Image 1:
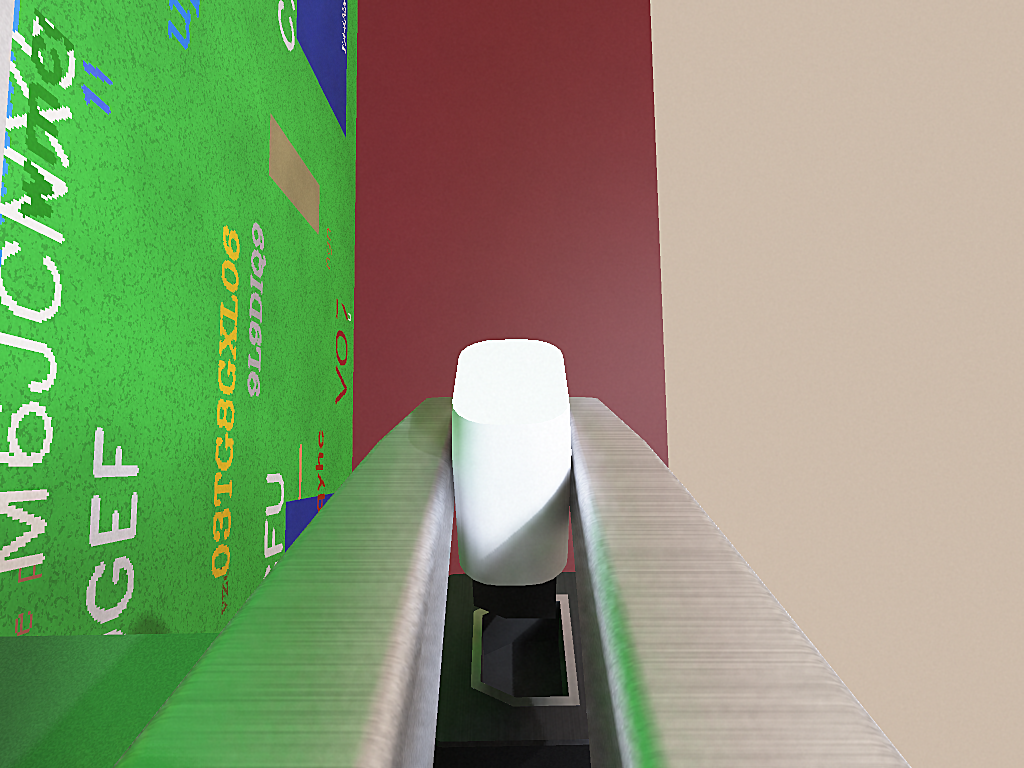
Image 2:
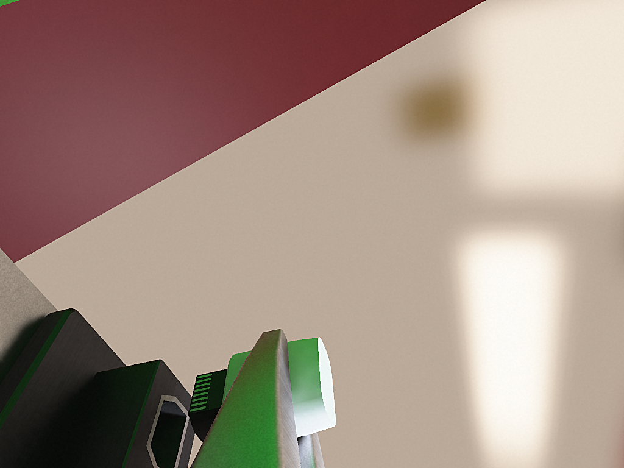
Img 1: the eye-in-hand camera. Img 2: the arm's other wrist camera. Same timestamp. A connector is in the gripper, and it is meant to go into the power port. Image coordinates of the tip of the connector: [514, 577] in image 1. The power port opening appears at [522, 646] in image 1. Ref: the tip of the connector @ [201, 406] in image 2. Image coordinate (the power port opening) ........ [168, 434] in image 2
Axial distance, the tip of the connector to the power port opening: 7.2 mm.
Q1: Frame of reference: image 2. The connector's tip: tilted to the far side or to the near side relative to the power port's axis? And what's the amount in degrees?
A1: 0°
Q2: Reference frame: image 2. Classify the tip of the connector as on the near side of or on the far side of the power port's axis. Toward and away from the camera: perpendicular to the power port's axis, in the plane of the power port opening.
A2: Far side
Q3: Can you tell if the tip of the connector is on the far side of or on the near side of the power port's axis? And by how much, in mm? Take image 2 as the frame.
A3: Far side, 1.7 mm
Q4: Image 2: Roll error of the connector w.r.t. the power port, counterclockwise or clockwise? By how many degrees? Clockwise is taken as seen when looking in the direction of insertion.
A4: Clockwise, 1°
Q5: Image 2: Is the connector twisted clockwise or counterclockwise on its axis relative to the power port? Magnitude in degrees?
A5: Clockwise, 1°
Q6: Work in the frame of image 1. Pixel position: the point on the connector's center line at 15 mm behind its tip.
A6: [512, 482]
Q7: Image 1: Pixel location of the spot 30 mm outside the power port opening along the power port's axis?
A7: [523, 453]
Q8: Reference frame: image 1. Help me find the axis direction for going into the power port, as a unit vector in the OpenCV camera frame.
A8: [0.01, 0.86, 0.51]
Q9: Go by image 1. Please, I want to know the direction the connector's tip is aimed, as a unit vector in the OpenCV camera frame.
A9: [0.01, 0.87, 0.49]
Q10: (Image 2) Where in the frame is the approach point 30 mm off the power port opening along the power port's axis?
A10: [301, 410]
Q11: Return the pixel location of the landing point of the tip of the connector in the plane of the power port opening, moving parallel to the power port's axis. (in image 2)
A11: [171, 412]
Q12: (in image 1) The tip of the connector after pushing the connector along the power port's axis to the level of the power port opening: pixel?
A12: [514, 616]
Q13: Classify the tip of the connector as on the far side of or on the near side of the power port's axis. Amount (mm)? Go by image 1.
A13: Far side, 4.6 mm
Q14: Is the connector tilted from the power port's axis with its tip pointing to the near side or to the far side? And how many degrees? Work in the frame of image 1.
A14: Near side, 1°
